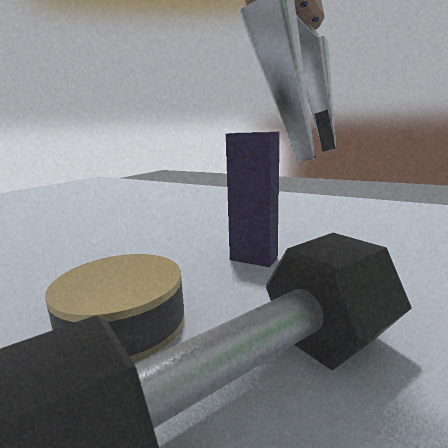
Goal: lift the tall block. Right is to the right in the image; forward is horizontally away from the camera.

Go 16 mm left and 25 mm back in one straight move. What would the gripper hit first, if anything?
Nothing
